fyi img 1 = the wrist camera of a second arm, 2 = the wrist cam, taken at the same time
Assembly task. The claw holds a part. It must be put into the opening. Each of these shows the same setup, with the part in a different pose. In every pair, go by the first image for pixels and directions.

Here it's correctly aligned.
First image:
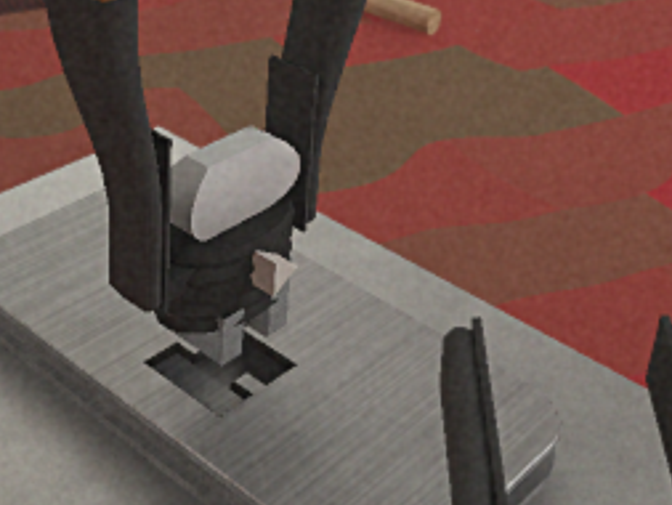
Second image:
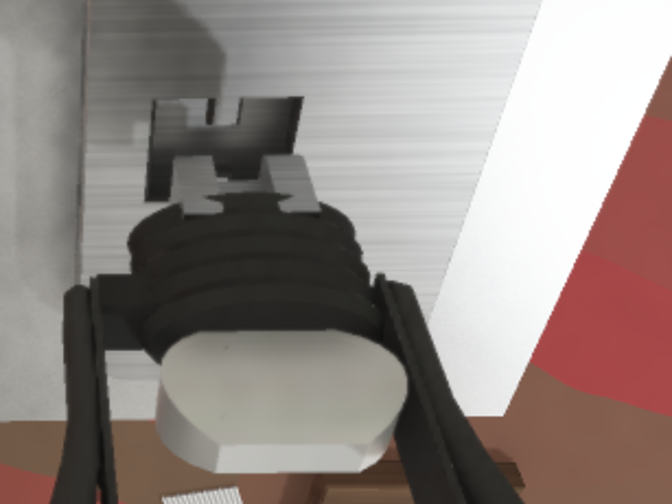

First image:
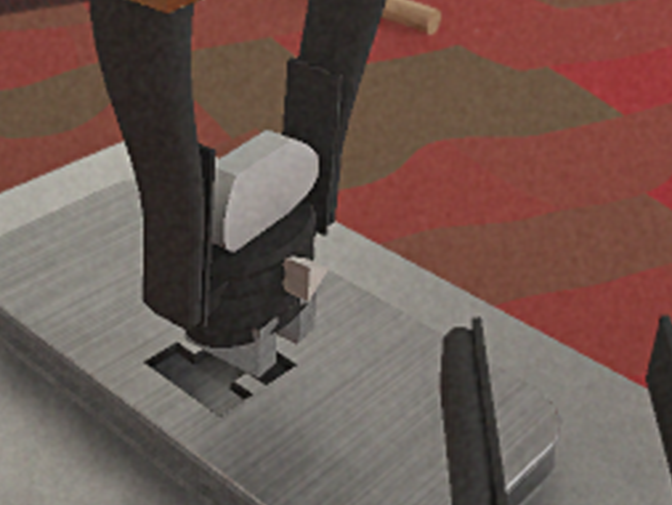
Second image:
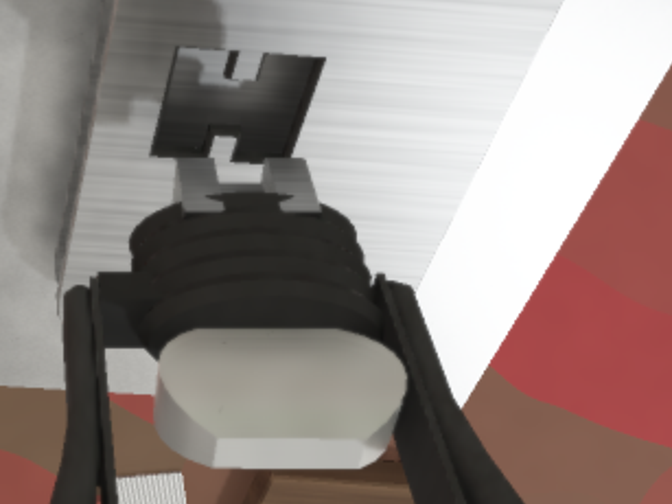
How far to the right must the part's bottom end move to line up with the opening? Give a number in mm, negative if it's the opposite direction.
-5.6
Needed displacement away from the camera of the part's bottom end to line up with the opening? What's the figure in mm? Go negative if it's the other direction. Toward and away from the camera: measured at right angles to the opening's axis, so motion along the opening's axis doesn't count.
5.7
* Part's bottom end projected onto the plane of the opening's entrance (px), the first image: (247, 383)

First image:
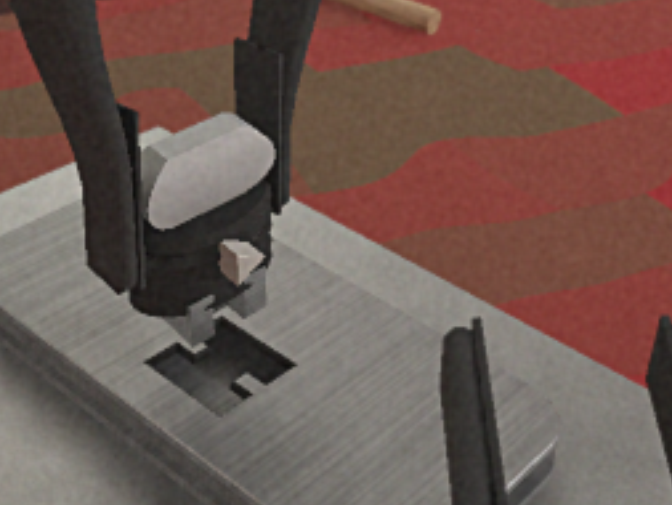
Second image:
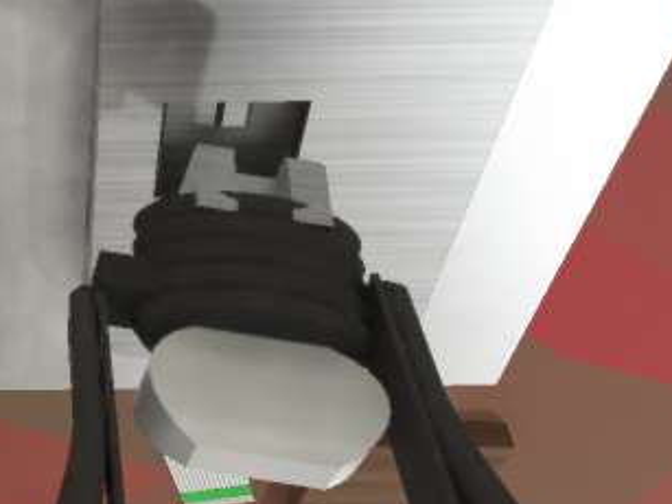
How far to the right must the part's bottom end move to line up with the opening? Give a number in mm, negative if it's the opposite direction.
4.1
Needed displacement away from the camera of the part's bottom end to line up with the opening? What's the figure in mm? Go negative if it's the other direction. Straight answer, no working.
-3.3
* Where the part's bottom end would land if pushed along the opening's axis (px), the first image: (201, 352)

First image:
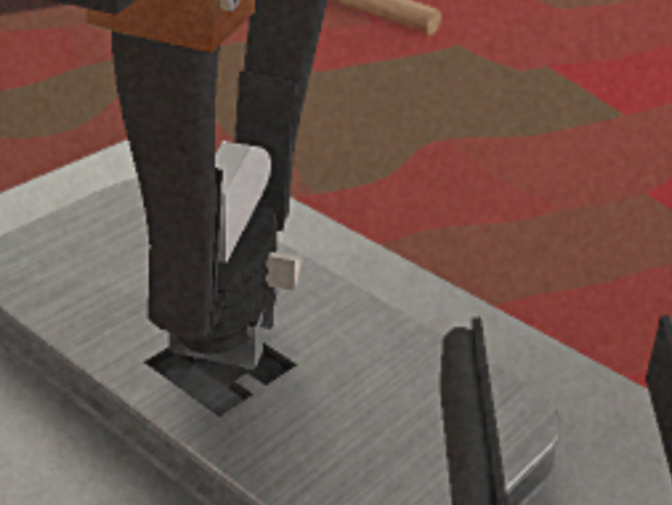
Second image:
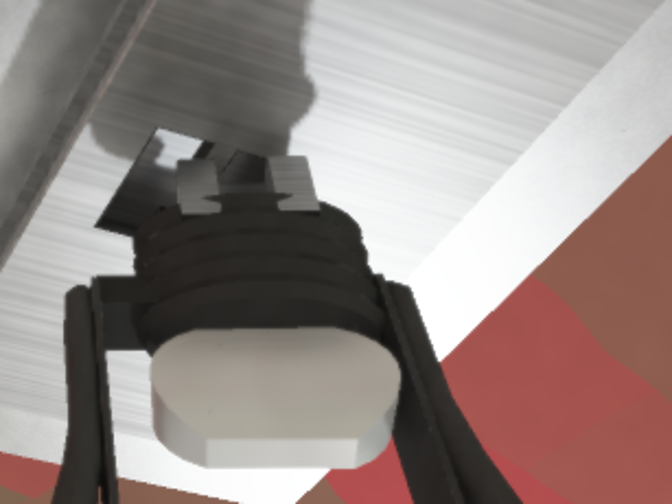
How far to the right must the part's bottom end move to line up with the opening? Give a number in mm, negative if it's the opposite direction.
-0.8
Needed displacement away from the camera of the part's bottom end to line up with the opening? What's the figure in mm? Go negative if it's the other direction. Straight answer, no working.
-6.8
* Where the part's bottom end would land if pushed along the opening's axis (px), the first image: (225, 342)
